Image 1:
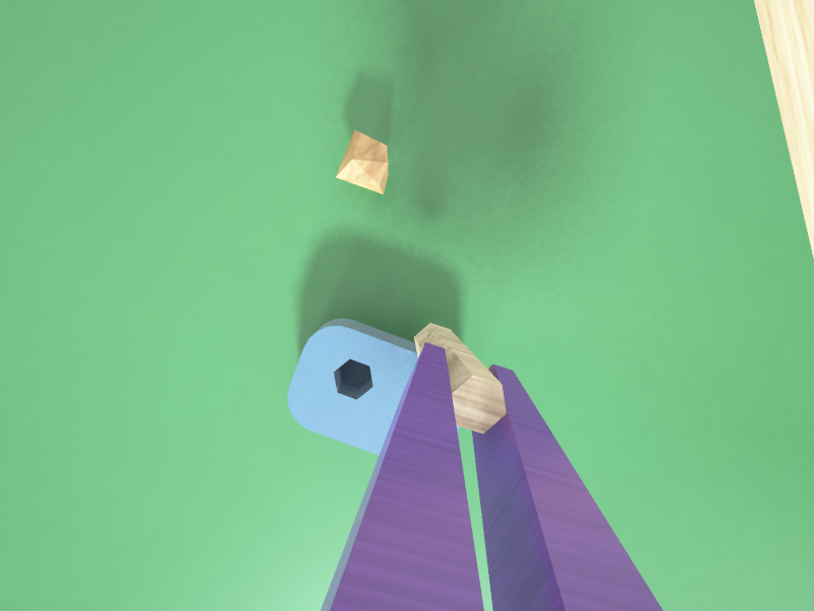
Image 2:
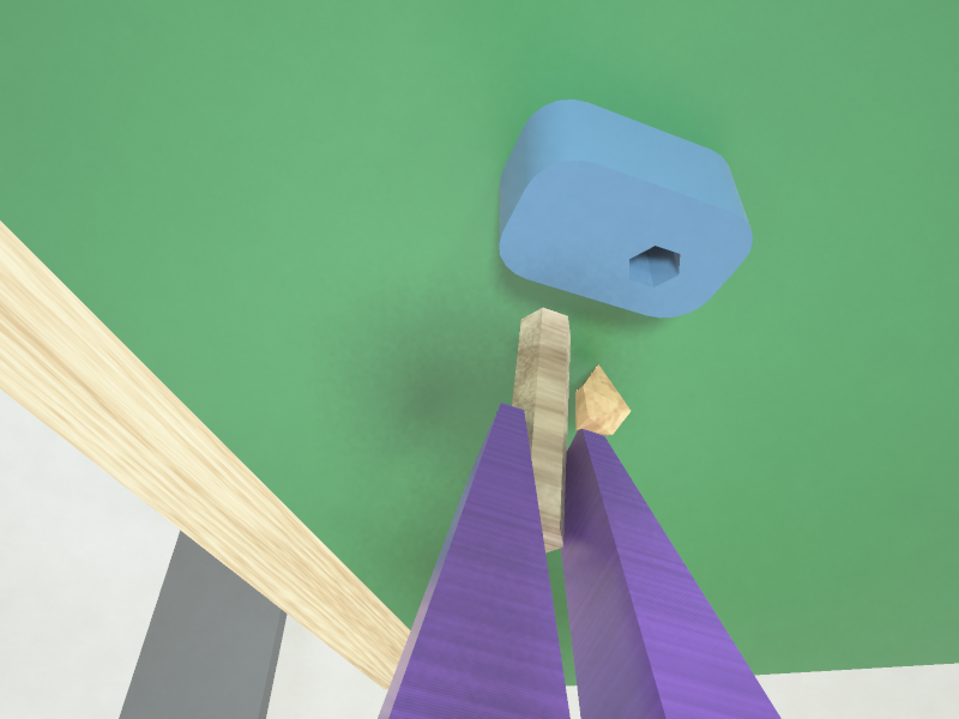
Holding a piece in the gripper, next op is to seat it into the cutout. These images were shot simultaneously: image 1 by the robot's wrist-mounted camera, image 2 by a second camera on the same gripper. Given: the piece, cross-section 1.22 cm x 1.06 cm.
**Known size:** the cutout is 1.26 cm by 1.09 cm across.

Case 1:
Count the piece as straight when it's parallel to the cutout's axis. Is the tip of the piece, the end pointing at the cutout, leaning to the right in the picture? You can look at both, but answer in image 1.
No
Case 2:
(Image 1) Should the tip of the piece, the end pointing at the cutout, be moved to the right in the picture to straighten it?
Yes
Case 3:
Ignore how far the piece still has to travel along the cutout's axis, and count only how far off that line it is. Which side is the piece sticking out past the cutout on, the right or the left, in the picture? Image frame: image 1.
right
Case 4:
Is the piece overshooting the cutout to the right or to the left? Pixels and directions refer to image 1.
right
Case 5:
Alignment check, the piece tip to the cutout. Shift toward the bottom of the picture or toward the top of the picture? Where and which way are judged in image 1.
down
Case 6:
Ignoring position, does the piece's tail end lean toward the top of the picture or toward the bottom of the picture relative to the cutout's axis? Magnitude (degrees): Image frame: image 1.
down, 5 degrees
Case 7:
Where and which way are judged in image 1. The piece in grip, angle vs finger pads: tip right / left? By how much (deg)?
0 degrees
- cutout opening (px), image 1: (353, 379)
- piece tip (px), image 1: (434, 343)
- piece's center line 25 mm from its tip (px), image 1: (450, 365)
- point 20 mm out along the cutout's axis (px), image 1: (348, 394)
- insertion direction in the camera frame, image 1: [-0.02, -0.08, 1.00]
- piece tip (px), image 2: (546, 327)
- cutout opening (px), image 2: (654, 267)
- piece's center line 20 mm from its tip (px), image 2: (541, 392)
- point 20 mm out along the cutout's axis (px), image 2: (667, 333)
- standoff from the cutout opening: 7.9 mm
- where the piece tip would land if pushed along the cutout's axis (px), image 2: (544, 303)
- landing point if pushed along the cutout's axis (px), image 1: (432, 339)
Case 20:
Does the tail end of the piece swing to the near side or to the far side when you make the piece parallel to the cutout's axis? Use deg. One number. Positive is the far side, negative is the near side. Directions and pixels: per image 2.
6
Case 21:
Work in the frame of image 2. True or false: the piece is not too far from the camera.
False
